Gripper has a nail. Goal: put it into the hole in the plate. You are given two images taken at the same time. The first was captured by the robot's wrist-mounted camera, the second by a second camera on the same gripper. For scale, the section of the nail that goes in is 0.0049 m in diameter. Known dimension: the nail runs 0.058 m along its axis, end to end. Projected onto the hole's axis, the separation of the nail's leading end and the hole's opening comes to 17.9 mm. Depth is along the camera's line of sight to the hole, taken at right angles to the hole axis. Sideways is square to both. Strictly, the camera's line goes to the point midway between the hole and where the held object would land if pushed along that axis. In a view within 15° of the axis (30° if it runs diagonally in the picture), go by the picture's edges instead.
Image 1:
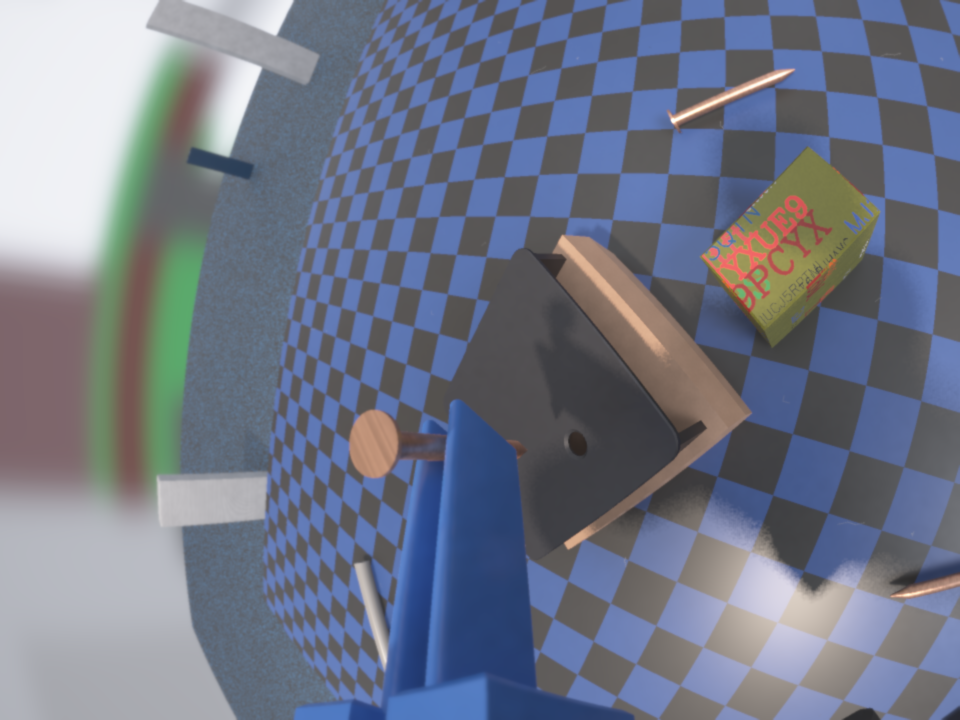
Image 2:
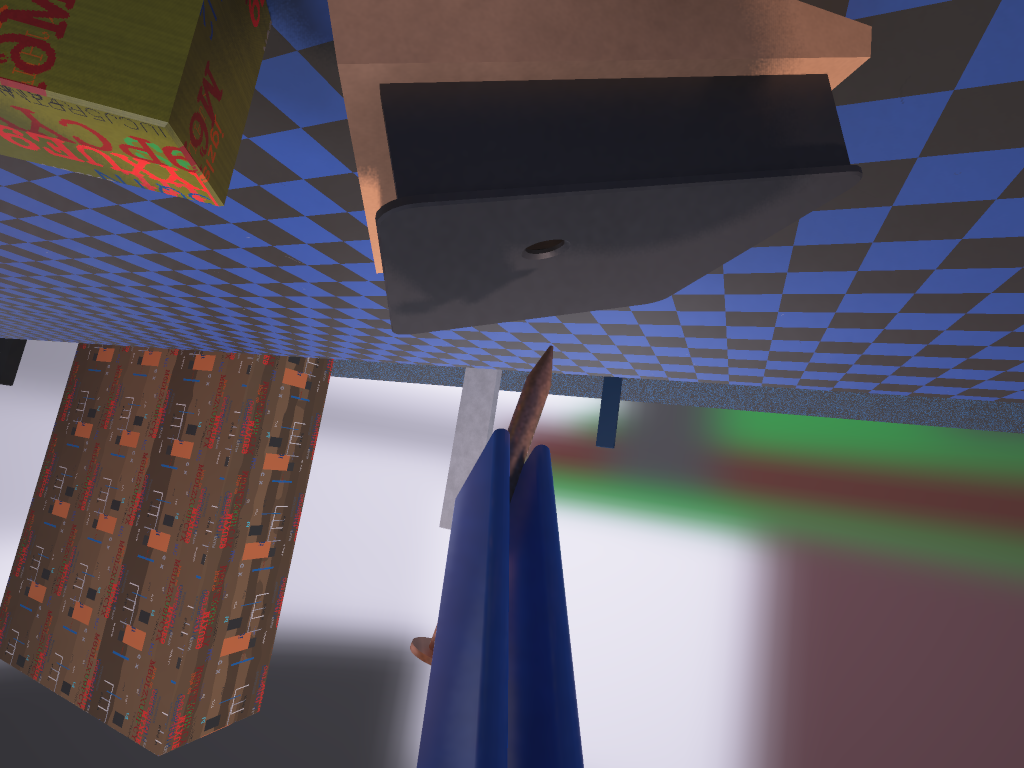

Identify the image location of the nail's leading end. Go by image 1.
(526, 450)
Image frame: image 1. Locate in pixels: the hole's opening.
(575, 444)
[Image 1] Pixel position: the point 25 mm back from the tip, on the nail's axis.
(478, 449)
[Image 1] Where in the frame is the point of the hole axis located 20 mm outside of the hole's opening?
(524, 464)
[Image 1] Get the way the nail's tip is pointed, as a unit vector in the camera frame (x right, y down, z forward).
[0.51, 0.19, 0.84]
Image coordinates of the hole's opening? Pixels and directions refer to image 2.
(545, 250)
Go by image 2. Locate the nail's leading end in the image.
(551, 346)
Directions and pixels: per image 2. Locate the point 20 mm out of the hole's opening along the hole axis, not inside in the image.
(565, 353)
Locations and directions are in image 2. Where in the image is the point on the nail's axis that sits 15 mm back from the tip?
(525, 419)
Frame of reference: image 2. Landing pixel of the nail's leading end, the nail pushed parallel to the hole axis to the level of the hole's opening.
(534, 257)
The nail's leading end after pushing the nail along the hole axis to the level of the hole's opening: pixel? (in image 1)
(571, 433)
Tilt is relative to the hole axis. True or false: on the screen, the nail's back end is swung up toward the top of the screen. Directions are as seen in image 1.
True
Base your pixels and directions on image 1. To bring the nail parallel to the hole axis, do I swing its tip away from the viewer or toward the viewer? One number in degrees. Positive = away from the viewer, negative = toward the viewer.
-30
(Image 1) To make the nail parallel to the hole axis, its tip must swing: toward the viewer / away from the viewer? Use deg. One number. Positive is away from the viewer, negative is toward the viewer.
-30
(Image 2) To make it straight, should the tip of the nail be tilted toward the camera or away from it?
The tip should be tilted 13° toward the camera.
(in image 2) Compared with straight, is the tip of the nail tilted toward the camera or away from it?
The tip is tilted 13° away from the camera.
